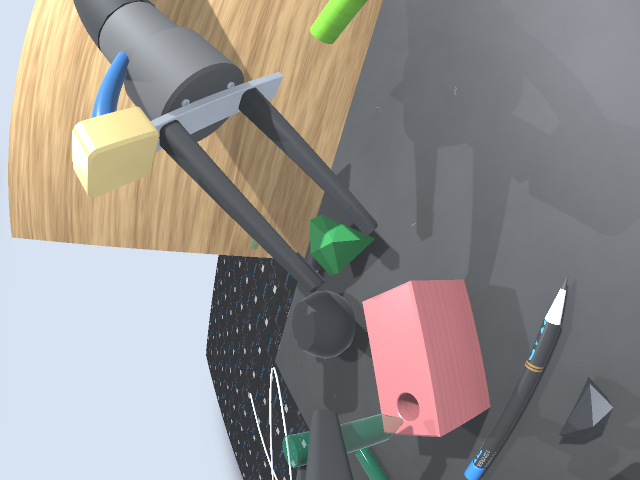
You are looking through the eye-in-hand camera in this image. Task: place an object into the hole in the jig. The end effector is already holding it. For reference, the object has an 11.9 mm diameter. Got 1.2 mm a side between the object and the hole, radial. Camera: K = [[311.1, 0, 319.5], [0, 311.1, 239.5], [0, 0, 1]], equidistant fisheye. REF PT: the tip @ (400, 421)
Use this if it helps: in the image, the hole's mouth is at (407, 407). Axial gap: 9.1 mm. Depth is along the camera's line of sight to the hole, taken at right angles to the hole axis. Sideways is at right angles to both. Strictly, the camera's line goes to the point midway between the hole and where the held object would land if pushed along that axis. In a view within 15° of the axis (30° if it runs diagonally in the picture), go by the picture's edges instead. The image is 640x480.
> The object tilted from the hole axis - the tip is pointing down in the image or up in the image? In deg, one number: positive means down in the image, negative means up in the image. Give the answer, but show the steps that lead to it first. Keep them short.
Tip at (400, 421)
50 mm back along its center line: (296, 450)
If it were straight, that would be at (295, 453)
The difference has a component of 3.4 px up in the image
At about 2.73 px/mm, that's 3.4 / 2.73 = 1.2 mm
Its rear end leans asin(1.2 / 50) = 1° that way, so its tip points down in the image
So: +1

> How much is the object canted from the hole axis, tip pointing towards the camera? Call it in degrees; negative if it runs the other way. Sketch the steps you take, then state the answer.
Tip at (400, 421)
50 mm back along its center line: (296, 450)
If it were straight, that would be at (295, 453)
The difference has a component of 1.4 px closer to the camera
At about 1.1 px/mm, that's 1.4 / 1.1 = 1.3 mm
Its rear end leans asin(1.3 / 50) = 1° that way, so its tip points farther from the camera
So: -1

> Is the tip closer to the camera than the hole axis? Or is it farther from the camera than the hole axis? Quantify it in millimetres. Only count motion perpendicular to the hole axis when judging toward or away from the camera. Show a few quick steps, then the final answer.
Tip at (400, 421), hole at (407, 407)
Gap along the axis ≈ 9.1 mm
Pushed straight in, it lands at (415, 415)
Its miss has a component of 4.6 px closer to the camera
Scale that way ≈ 1.52 px/mm
Offset = 4.6 / 1.52 = 3.0 mm
So: closer, 3.0 mm
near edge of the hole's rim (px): (417, 403)
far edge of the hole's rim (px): (397, 411)
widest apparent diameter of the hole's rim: 29 px
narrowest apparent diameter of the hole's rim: 21 px
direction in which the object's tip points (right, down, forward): [0.85, 0.11, 0.51]
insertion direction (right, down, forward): [0.86, 0.08, 0.50]
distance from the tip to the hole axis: 5.7 mm
